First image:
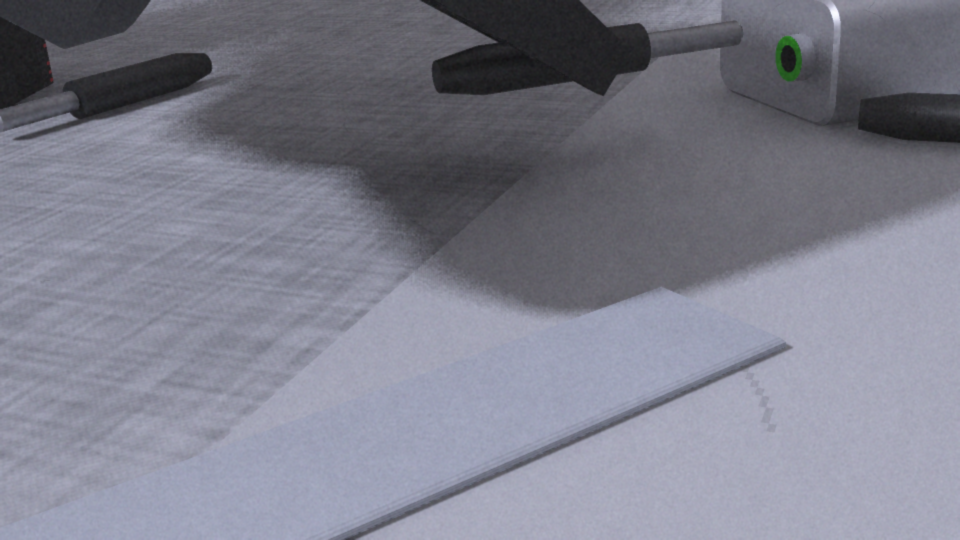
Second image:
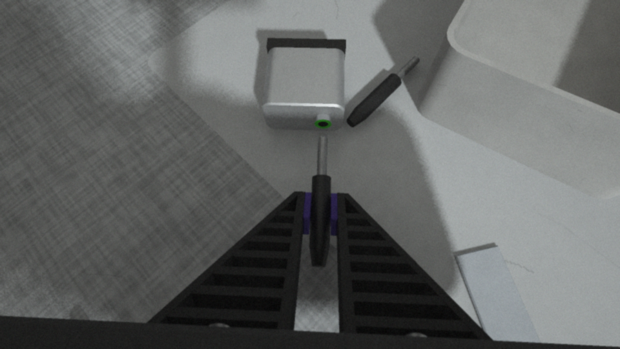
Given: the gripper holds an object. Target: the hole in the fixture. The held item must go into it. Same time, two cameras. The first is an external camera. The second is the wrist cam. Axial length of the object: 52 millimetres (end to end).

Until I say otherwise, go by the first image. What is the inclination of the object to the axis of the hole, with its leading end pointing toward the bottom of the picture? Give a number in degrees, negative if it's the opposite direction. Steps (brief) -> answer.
Leading end at [738, 32]
50 mm back along its center line: [449, 75]
If it were straight, that would be at [448, 70]
The difference has a component of 4.5 px toward the bottom of the picture
At about 6.75 px/mm, that's 4.5 / 6.75 = 0.7 mm
Its tail end leans asin(0.7 / 50) = 1° that way, so its leading end points toward the top of the picture
=> -1
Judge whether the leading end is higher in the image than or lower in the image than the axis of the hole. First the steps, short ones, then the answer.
Leading end at [738, 32], hole at [788, 58]
Gap along the axis ≈ 9.9 mm
Pushed straight in, it lands at [790, 25]
Its miss has a component of 32.5 px toward the top of the picture
Scale that way ≈ 6.08 px/mm
Offset = 32.5 / 6.08 = 5.3 mm
=> Higher
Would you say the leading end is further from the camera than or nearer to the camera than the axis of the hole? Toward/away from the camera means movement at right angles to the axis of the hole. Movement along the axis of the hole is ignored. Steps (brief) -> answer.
The first image: leading end at [738, 32], hole at [788, 58]
The second image: leading end at [322, 137], hole at [323, 124]
Let g be the gap along the axis, d the offset away from the first image's camera, and s the offset downward in the first image
s ≈ -5.4 mm
In the first image it looks 7.4 mm out along the axis: 0.83 g + 0.55 d + 0.01 s = 7.4
In the second image it looks 0.1 mm across the axis (right is positive): -0.97 d + 0.24 s = 0.1
Solving: g = 9.9 mm, d = -1.4 mm
=> Nearer
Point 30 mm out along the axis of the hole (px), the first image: [627, 81]
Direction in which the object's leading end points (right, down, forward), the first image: [0.94, -0.19, 0.29]
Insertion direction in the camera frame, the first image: [0.94, -0.18, 0.30]
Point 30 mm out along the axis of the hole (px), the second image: [320, 187]
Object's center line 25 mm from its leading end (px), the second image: [321, 194]
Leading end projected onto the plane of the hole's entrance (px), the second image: [323, 117]
